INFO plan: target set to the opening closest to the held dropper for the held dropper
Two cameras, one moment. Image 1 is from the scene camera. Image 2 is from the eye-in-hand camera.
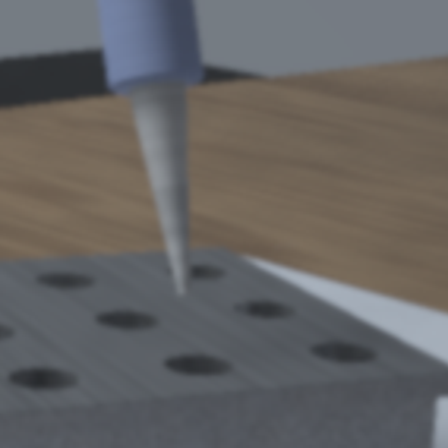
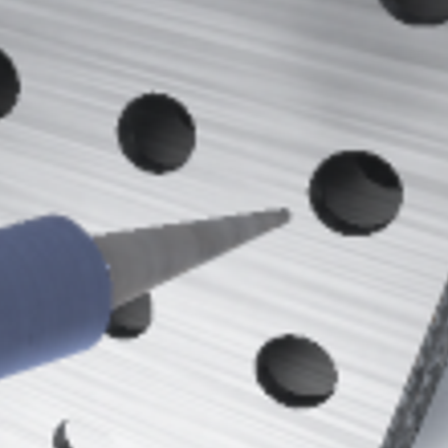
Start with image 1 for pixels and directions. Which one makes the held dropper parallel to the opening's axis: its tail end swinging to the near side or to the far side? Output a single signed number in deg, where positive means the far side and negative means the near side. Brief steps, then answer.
If it were straight, the held dropper would be seen about 75° from end-on
It's seen about 94° from end-on
Its tail end leans 94 - 75 = 19° to the far side, so its tip points to the near side
Final answer: -19
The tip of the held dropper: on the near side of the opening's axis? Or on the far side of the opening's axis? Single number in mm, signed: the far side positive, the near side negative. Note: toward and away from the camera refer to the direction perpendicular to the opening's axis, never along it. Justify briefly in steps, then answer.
Image 1: tip at [184, 293], opening at [198, 365]
Image 2: tip at [284, 215], opening at [354, 194]
Let g be the gap along the axis, d the offset away from image 1's camera, and s the offset to the right in image 1
s ≈ -3.1 mm
In image 1 it looks 12.1 mm out along the axis: 0.96 g + 0.29 d = 12.1
In image 2 it looks -4.3 mm across the axis (down is positive): -1.0 d + 0.04 s = -4.3
Solving: g = 11.3 mm, d = 4.2 mm
Final answer: 4.2
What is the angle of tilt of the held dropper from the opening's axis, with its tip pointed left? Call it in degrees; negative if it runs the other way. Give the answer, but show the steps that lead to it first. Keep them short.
Tip at [184, 293]
30 mm back along its center line: [162, 122]
If it were straight, that would be at [195, 121]
The difference has a component of 33.9 px left
At about 5.87 px/mm, that's 33.9 / 5.87 = 5.8 mm
Its tail end leans asin(5.8 / 30) = 11° that way, so its tip points right
Final answer: -11
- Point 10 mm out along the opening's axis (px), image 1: [202, 309]
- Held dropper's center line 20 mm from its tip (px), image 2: [171, 250]
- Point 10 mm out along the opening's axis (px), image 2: [329, 219]
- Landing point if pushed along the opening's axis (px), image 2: [315, 188]
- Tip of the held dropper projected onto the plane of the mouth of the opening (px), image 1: [181, 357]
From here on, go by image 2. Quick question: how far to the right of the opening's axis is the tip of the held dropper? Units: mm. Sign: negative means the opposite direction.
-5.1
